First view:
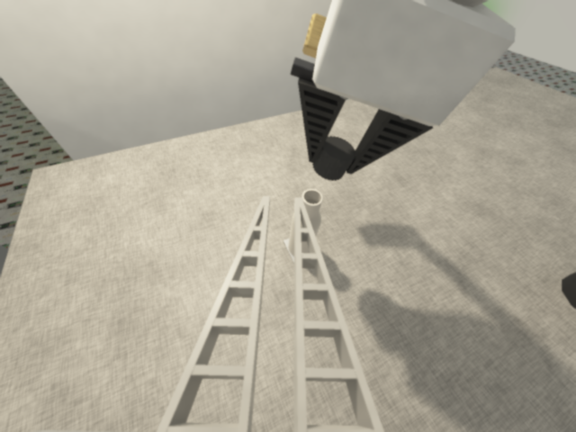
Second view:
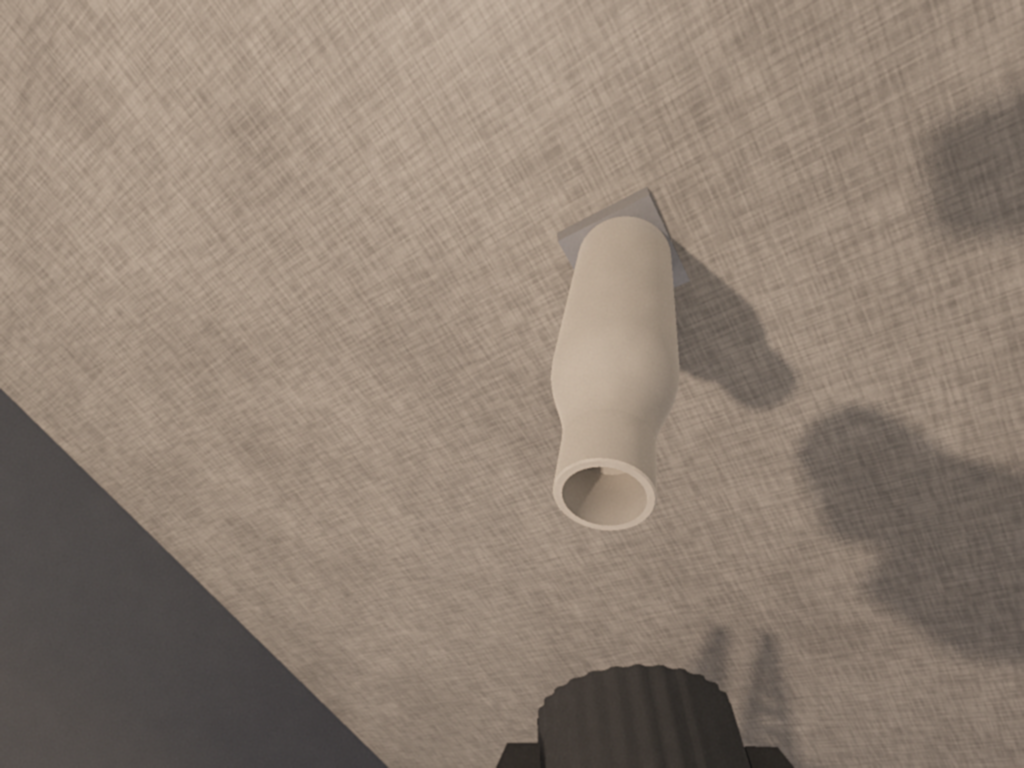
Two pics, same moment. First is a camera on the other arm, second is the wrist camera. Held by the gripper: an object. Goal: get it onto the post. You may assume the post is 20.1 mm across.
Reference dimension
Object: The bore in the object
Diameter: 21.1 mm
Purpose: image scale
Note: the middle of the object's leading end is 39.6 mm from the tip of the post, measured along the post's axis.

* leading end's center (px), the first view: [328, 168]
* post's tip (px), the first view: [312, 196]
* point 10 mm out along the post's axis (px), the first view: [314, 190]
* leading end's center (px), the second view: [633, 717]
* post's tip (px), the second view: [603, 497]
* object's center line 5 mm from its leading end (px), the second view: [639, 757]
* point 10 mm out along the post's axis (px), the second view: [600, 538]
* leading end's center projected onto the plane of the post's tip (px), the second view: [637, 502]
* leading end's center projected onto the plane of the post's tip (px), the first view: [319, 198]
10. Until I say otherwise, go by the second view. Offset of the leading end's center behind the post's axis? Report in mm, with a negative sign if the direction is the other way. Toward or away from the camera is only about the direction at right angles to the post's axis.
0.7
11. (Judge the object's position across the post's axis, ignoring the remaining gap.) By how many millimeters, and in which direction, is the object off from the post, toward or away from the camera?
0.7 mm away from the camera
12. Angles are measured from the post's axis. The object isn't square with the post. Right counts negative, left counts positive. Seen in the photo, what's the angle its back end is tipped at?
-10°
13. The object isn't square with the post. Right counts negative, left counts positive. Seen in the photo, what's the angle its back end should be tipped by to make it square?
10°
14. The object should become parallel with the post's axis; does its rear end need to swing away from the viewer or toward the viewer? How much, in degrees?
away, 2 degrees
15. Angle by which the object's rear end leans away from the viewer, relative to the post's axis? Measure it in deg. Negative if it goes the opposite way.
-2
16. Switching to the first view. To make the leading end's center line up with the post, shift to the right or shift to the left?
left
